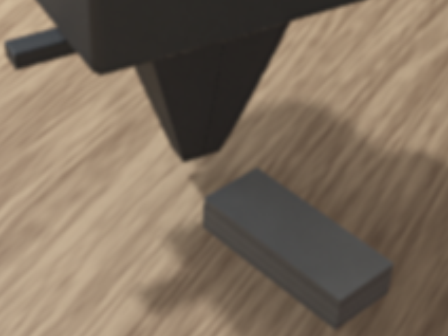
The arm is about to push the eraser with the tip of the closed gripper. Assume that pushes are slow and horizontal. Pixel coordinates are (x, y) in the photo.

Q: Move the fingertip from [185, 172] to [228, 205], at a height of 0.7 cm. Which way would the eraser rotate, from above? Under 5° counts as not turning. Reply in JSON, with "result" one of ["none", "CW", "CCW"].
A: {"result": "none"}
